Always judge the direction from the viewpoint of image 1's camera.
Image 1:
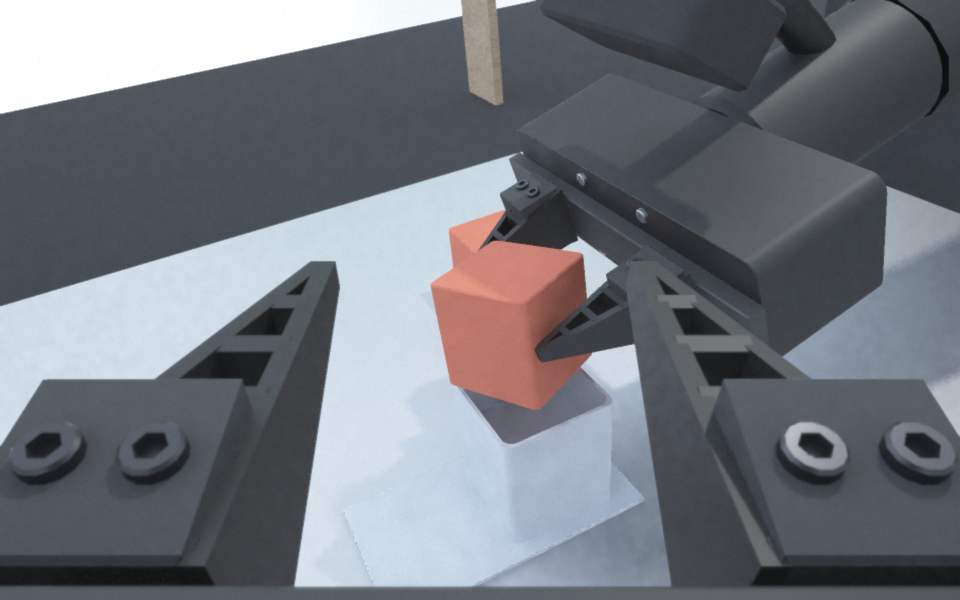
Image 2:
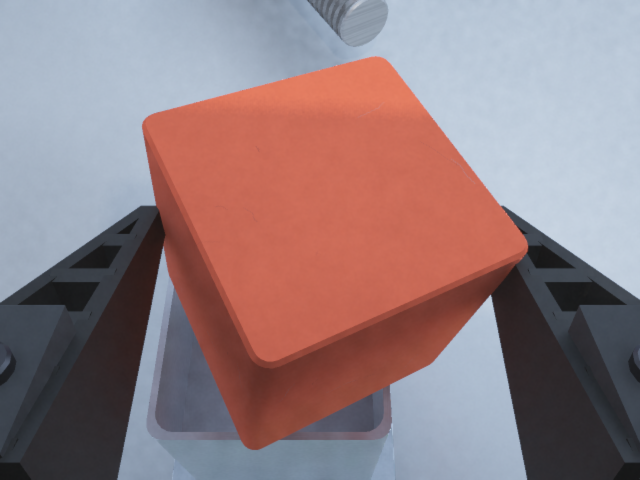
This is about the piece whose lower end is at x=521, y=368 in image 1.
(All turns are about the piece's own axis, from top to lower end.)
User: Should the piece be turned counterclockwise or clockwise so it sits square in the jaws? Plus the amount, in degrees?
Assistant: clockwise, 28 degrees
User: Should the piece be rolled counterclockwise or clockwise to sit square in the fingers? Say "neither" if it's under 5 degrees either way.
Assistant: clockwise
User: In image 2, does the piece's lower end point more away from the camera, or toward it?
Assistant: away
